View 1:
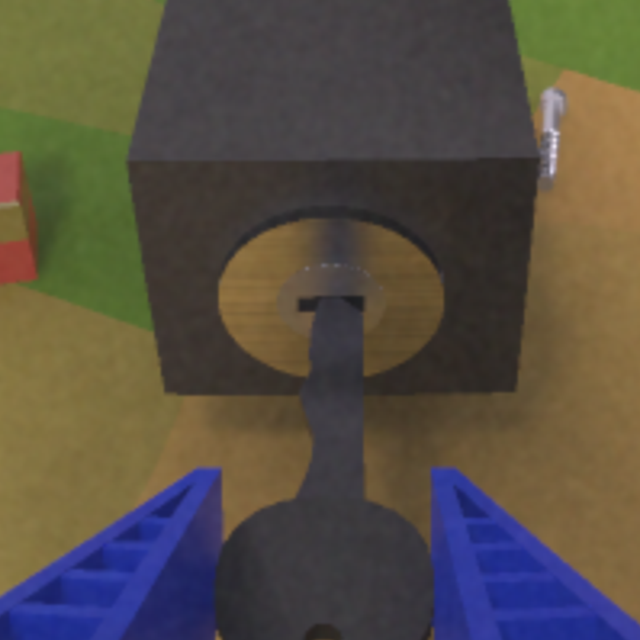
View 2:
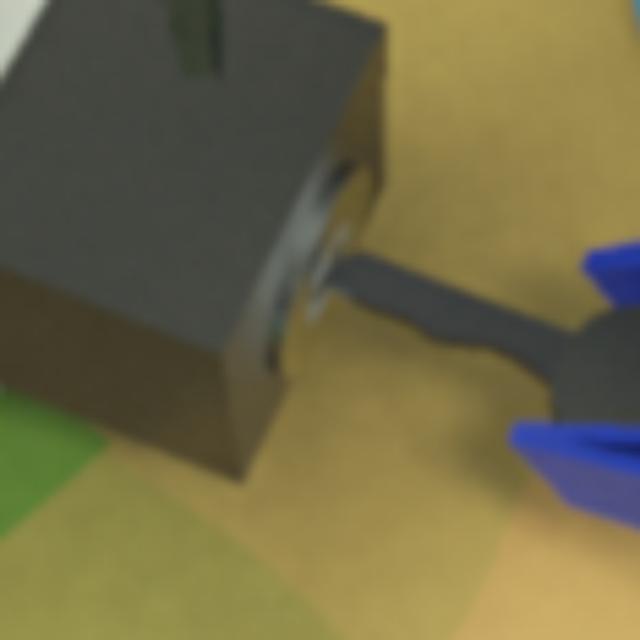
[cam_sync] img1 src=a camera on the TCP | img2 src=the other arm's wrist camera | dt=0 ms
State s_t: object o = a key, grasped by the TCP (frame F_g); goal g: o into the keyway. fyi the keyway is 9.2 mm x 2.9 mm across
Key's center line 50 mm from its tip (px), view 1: (324, 622)
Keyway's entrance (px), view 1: (331, 303)

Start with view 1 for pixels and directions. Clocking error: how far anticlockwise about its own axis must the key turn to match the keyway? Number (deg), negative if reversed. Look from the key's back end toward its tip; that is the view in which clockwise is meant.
0.0

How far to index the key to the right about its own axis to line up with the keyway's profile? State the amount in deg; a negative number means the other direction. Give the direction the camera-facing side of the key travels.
0.0
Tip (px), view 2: (328, 272)
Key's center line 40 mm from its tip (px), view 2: (603, 379)
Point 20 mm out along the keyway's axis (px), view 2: (463, 324)
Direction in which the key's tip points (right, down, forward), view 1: [-0.01, -0.56, 0.83]
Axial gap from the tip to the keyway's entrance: 0 mm

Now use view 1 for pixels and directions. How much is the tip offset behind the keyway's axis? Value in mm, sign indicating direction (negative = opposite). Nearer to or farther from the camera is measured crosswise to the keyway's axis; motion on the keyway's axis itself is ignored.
0
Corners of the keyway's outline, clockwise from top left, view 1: (296, 296), (364, 296), (364, 311), (297, 311)
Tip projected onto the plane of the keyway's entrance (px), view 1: (331, 303)
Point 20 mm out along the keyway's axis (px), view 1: (328, 415)
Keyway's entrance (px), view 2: (327, 272)
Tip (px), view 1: (331, 304)
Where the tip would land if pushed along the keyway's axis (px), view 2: (327, 272)

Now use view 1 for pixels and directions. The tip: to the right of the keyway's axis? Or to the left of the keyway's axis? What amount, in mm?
0 mm
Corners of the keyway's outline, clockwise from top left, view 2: (340, 240), (341, 249), (314, 305), (314, 295)
